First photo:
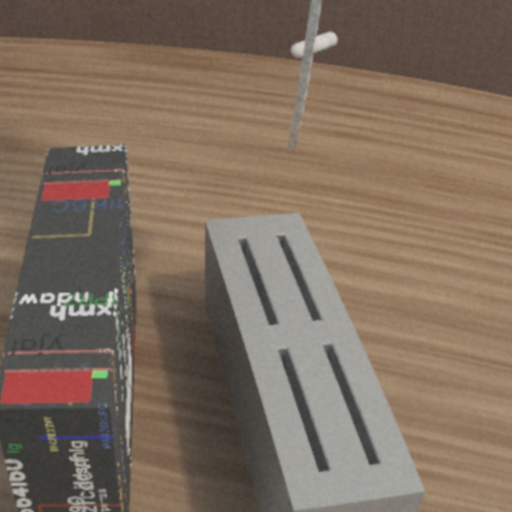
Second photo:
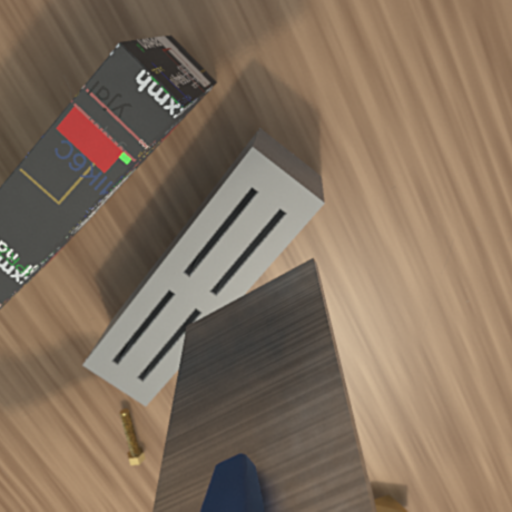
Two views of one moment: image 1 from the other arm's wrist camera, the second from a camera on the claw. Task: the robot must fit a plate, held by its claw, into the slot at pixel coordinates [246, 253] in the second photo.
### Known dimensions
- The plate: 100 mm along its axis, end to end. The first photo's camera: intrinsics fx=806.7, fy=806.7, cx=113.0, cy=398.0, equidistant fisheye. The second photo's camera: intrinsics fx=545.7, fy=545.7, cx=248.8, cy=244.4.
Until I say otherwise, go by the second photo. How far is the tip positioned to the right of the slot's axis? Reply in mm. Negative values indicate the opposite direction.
4.4

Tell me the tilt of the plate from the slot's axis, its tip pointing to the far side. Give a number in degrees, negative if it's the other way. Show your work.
If it were straight, the plate would be seen about 28° from end-on
It's seen about 31° from end-on
Its tail end leans 31 - 28 = 3° to the far side, so its tip points to the near side
=> -3

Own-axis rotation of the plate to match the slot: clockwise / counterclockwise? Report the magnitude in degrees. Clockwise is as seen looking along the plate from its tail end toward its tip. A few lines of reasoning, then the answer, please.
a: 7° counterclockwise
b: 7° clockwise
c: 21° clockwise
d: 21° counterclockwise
Across its tip, its midline runs from [188, 328] to [315, 260]
Matched to the slot, that would run from [206, 344] to [297, 241]
So it's rolled about 21° clockwise
=> d

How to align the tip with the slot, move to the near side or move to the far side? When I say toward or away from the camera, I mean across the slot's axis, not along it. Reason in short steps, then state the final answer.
The second photo: tip at [249, 295], slot at [246, 253]
The first photo: tip at [298, 117], slot at [297, 274]
Let g be the gap along the axis, d the offset away from the second photo's camera, and s the offset to the right in the second photo
s ≈ 4.4 mm
In the second photo it looks 13.1 mm out along the axis: 0.41 g + 0.91 d - 0.02 s = 13.1
In the first photo it looks 50.8 mm out along the axis: 0.8 g - 0.42 d + 0.42 s = 50.8
Solving: g = 55.6 mm, d = -10.6 mm
=> far side

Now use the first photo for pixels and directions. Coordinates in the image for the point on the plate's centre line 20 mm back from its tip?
[307, 60]

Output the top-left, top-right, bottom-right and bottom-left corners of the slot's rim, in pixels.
[276, 234], [284, 233], [321, 319], [312, 320]

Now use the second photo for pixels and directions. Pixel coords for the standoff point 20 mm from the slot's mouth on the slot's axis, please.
[242, 273]

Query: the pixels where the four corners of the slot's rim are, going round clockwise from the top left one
[280, 208], [286, 213], [216, 295], [210, 291]

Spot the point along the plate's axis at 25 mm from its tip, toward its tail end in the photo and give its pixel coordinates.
[249, 339]

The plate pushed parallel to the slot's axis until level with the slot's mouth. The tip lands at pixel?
[261, 234]

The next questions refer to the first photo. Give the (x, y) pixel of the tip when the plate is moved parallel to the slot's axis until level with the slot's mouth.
[288, 255]

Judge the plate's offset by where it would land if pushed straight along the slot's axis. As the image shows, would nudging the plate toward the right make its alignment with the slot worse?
No

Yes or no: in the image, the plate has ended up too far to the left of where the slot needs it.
Yes
